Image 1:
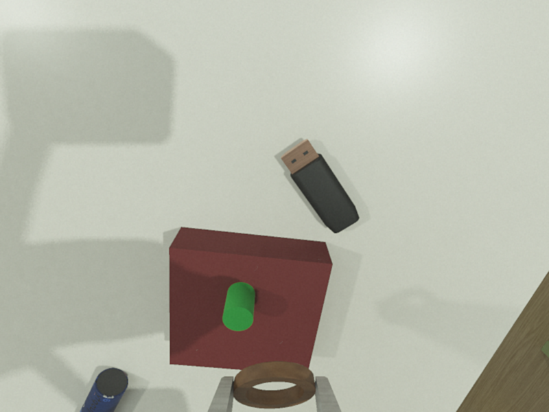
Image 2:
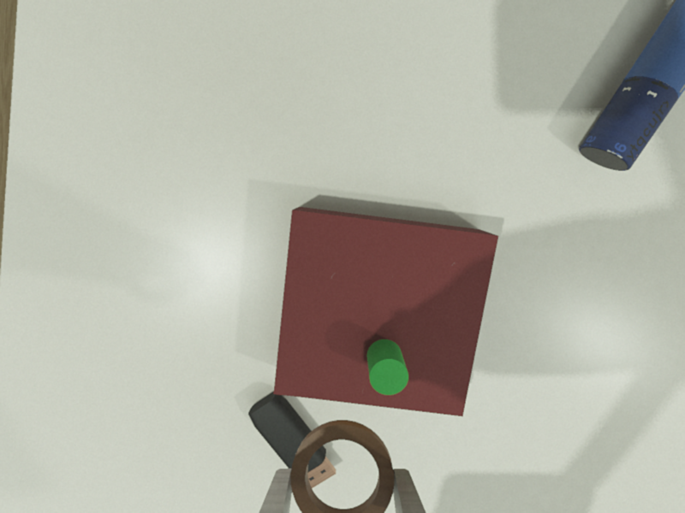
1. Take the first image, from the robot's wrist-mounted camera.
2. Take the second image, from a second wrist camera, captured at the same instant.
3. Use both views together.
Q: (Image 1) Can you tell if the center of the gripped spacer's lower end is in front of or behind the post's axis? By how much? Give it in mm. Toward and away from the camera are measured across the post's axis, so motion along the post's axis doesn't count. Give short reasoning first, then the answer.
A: Image 1: leading end at (274, 378), post at (237, 319)
Image 2: leading end at (342, 470), post at (388, 377)
Let g be the gap along the axis, d the offset away from image 1's camera, and s the offset to the right in image 1
s ≈ 14.2 mm
In image 1 it looks 16.1 mm out along the axis: 0.68 g + 0.73 d - 0.05 s = 16.1
In image 2 it looks 19.6 mm out along the axis: 0.47 g - 0.85 d - 0.25 s = 19.6
Solving: g = 33.9 mm, d = -8.5 mm
Answer: 8.5 mm in front
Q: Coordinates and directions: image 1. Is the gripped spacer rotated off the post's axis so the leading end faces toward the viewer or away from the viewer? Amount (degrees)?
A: 17° toward
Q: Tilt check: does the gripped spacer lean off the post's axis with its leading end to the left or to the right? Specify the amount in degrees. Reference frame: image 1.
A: 3° left
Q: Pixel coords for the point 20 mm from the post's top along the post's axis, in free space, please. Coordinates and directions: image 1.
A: (232, 359)
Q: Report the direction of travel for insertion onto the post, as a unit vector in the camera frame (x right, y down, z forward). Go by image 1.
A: [-0.01, -0.39, 0.92]
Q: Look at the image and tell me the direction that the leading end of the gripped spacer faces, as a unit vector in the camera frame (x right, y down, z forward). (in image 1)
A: [-0.04, -0.64, 0.77]
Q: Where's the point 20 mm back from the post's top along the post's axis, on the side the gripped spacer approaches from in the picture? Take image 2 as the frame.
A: (396, 411)
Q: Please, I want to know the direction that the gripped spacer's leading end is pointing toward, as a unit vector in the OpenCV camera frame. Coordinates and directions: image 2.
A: [0.04, 0.11, 0.99]
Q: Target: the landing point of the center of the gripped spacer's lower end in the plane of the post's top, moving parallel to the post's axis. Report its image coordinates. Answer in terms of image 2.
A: (344, 397)
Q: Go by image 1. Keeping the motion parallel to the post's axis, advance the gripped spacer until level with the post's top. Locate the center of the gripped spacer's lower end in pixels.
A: (273, 304)
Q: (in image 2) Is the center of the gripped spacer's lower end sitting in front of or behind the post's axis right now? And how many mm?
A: 6.0 mm behind
